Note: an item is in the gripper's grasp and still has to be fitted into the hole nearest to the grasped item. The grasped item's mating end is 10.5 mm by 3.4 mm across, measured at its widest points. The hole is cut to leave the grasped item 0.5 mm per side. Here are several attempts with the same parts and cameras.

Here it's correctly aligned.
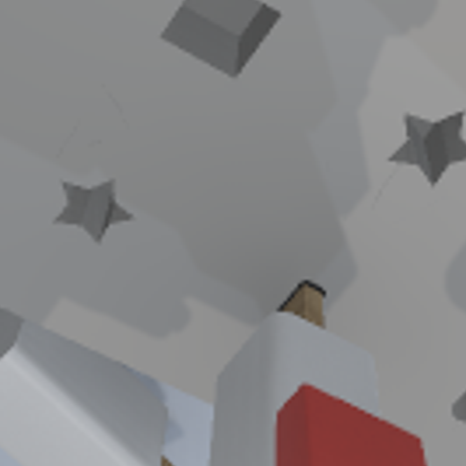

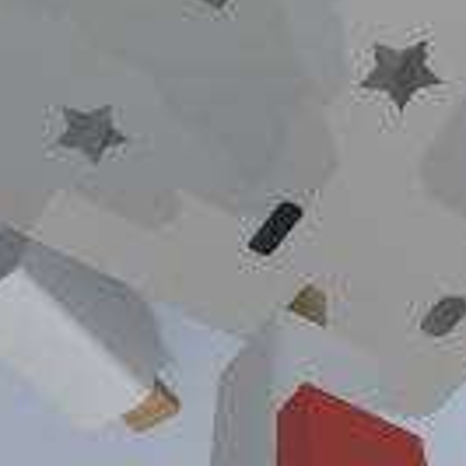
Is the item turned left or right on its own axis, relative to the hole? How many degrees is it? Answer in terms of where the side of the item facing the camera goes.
0 deg
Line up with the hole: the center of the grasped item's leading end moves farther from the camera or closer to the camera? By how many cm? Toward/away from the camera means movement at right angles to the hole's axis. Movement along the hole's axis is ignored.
closer, 0.2 cm
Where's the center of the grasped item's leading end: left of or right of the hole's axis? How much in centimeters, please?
right, 0.3 cm
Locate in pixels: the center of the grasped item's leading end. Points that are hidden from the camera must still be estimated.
[297, 309]
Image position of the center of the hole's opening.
[275, 228]
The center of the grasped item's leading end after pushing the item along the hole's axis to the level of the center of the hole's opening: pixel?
[297, 238]
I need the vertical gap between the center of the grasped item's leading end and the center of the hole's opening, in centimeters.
1.6 cm

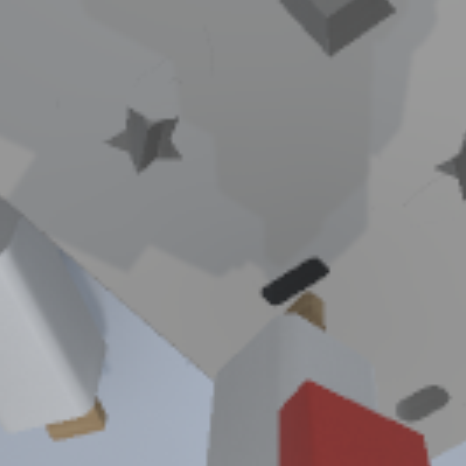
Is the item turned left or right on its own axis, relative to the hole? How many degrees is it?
left, 12 deg
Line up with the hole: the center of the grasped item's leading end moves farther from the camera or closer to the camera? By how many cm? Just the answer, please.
0.0 cm
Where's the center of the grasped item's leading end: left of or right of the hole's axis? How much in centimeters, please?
0.0 cm
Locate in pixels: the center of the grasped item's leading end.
[294, 316]
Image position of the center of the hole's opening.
[294, 281]
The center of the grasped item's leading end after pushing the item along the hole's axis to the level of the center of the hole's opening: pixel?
[294, 281]
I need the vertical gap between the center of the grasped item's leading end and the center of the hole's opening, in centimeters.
0.7 cm

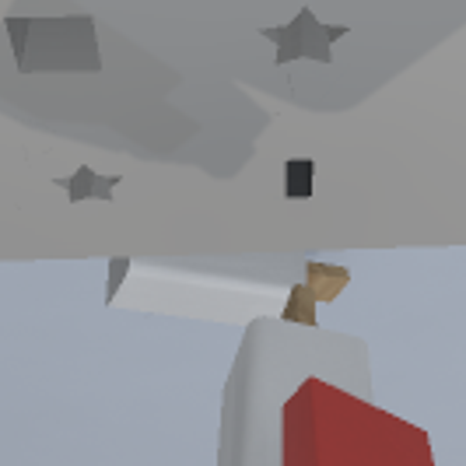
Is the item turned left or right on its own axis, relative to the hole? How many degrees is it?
right, 16 deg
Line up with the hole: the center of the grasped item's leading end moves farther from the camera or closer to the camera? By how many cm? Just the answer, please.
closer, 0.2 cm
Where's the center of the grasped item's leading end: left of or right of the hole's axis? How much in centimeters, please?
left, 0.2 cm
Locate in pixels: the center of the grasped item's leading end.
[294, 310]
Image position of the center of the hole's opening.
[298, 179]
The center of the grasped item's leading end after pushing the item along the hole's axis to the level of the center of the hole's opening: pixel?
[288, 185]
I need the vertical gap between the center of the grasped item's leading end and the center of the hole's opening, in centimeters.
2.1 cm

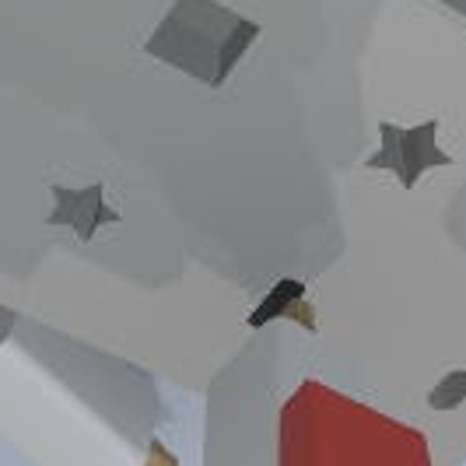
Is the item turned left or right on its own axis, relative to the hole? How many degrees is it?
right, 6 deg
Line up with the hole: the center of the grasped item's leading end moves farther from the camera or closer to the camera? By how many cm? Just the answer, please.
farther, 0.2 cm
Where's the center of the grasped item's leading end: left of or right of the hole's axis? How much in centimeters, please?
right, 0.1 cm
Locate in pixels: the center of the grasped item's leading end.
[283, 322]
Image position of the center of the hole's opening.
[276, 305]
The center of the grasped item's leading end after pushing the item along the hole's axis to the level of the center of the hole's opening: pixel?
[283, 296]
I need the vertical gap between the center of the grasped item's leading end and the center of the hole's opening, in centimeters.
0.5 cm

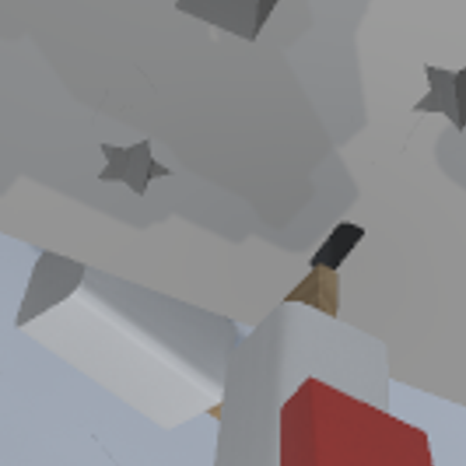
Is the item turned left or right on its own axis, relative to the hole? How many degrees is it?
right, 6 deg
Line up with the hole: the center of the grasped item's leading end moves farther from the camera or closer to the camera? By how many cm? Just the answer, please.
farther, 0.1 cm
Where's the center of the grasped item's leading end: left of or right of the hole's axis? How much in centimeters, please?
left, 0.4 cm
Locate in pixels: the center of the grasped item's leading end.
[309, 286]
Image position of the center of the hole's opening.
[336, 248]
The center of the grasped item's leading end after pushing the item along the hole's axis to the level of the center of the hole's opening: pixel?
[311, 243]
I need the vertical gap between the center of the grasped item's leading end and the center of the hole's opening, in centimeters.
0.8 cm

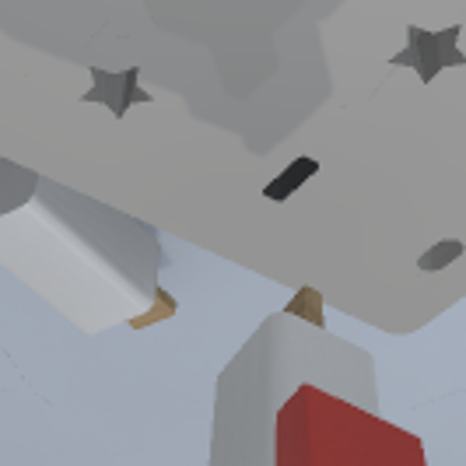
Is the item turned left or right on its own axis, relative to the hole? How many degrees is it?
left, 5 deg
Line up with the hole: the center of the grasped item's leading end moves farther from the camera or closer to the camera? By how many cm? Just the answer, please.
closer, 0.2 cm
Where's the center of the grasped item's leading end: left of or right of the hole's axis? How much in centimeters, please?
0.0 cm
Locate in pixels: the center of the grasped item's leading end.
[294, 310]
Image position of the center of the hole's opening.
[290, 179]
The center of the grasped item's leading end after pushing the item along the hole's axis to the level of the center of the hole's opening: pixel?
[291, 186]
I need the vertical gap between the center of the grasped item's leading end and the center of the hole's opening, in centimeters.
2.4 cm
